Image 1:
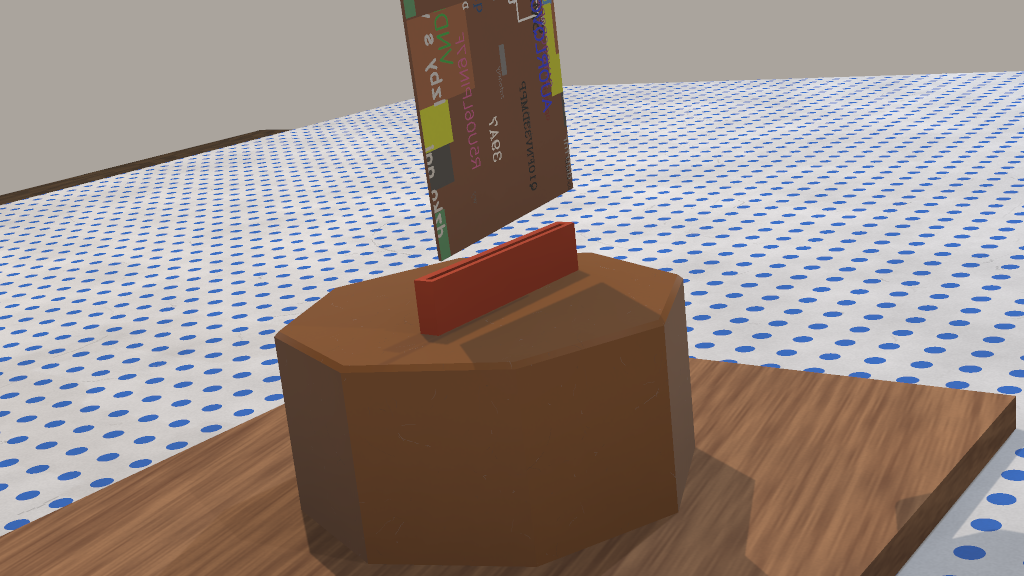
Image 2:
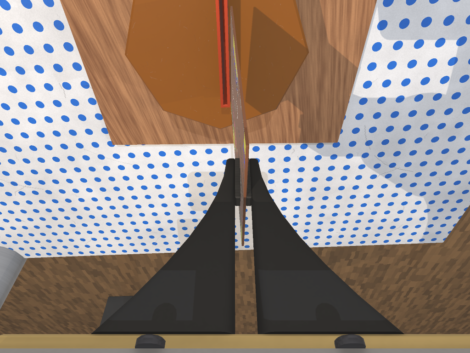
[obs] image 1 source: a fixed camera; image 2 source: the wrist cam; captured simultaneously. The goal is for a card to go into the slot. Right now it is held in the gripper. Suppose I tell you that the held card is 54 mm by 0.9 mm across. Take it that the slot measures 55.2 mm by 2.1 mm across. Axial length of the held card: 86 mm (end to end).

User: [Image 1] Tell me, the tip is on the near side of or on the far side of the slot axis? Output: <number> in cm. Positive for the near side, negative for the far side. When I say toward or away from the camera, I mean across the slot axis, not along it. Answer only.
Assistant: 0.26
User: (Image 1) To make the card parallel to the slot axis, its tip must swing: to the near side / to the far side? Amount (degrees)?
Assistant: near side, 6°
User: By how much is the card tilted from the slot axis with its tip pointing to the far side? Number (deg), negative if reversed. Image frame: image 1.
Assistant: 6
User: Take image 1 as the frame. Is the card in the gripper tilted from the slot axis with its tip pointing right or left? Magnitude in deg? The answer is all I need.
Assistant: right, 1°
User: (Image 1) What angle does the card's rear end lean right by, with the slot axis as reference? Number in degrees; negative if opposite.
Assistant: -1
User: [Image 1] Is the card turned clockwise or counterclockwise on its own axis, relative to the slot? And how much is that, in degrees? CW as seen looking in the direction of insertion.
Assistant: clockwise, 1°
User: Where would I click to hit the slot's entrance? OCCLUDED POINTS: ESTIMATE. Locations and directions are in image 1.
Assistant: (499, 249)
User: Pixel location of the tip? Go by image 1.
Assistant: (510, 222)
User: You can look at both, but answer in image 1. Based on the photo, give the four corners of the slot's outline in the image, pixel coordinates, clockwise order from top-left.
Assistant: (424, 278), (558, 223), (564, 223), (431, 278)
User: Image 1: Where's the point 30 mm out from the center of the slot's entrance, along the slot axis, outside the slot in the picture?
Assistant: (485, 127)
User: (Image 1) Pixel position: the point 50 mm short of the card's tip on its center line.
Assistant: (484, 14)
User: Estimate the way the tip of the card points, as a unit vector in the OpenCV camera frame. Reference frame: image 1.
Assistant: [0.12, 0.92, 0.36]
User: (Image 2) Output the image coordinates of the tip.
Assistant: (231, 63)
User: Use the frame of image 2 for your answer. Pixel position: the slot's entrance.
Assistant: (223, 57)
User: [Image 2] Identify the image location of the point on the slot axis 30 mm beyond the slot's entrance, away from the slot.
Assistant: (221, 86)
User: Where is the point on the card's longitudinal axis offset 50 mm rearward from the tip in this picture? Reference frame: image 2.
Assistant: (237, 131)
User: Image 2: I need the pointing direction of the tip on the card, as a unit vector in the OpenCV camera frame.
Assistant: [-0.06, -0.77, 0.64]
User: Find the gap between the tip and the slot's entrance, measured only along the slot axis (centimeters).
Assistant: 0.69 cm
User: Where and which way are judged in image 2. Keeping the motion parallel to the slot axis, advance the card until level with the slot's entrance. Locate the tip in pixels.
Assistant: (231, 57)
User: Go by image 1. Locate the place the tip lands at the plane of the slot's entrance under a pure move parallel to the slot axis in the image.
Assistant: (513, 250)
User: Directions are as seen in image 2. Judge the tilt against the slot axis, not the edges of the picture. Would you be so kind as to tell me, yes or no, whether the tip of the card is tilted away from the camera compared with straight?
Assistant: No
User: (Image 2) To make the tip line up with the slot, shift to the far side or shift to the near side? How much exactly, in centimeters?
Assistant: far side, 0.03 cm
